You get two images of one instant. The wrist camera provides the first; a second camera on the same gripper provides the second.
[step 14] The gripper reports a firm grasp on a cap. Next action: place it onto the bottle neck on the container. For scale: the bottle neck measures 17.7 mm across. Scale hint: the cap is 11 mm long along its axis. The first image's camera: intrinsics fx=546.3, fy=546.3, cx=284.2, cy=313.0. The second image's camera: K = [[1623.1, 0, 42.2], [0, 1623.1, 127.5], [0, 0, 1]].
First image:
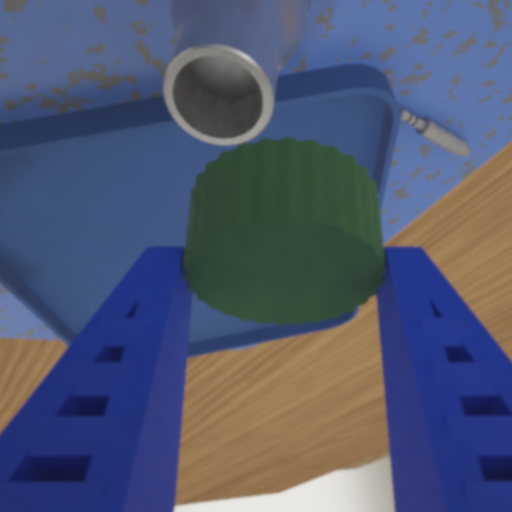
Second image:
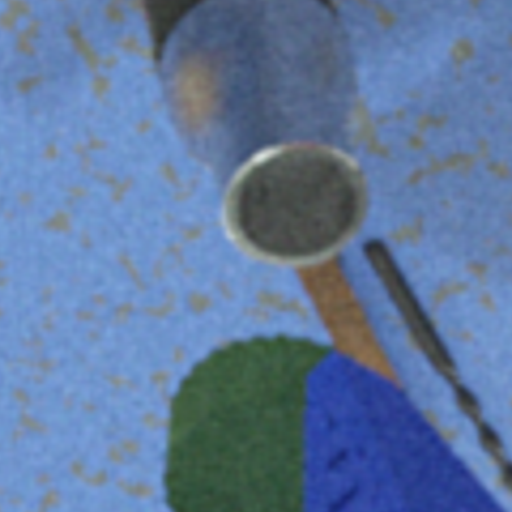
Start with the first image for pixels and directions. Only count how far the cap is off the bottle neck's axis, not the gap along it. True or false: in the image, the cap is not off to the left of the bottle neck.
True
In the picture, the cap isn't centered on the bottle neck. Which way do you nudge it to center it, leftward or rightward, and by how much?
Leftward, 11.8 mm
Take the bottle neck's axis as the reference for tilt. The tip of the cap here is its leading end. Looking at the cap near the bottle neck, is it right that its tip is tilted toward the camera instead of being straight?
Yes
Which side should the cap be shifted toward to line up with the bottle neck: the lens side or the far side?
the far side
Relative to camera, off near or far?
Near
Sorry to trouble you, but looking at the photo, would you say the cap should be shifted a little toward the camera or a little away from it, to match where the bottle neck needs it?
away
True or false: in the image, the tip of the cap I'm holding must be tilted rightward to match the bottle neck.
True
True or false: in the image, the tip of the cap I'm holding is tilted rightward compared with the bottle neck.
False
